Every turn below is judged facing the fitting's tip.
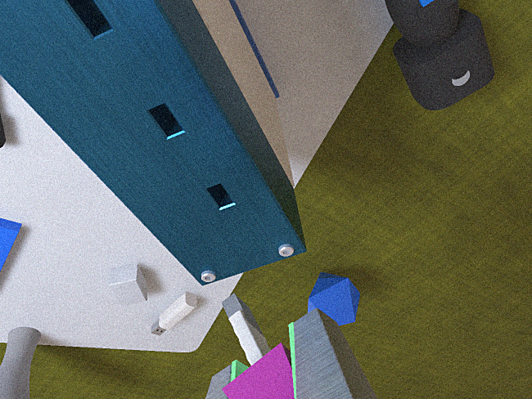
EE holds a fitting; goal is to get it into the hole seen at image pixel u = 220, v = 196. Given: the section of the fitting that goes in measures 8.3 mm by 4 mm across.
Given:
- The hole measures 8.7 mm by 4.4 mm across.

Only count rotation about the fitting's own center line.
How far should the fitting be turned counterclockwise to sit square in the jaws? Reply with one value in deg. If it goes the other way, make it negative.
-19.8

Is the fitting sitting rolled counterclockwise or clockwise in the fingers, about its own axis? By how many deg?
counterclockwise, 19.8 degrees
